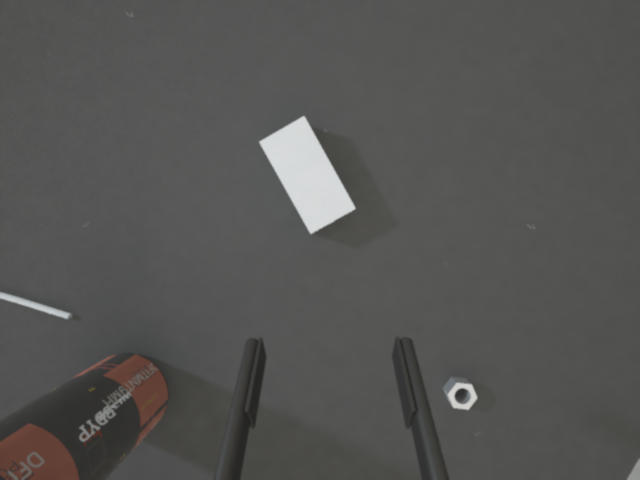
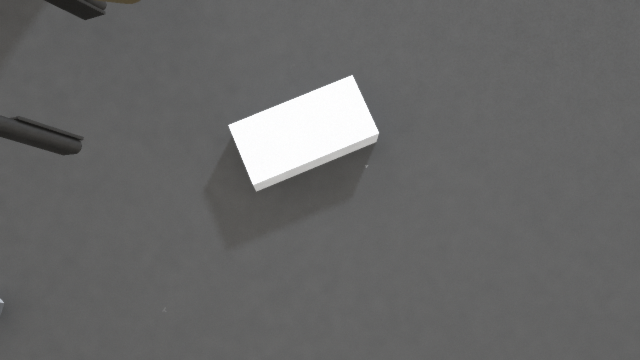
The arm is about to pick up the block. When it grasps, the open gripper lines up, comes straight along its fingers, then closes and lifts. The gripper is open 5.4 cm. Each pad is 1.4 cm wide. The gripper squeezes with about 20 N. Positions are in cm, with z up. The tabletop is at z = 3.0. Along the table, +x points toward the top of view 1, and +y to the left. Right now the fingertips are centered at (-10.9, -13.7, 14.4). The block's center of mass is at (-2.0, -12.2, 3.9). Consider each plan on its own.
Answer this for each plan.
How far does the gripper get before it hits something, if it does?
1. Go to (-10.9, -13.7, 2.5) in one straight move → About 11.1 cm
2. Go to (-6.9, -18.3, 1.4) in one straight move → About 12.2 cm
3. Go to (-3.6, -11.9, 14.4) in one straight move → All the way
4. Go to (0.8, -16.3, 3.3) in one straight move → About 13.4 cm
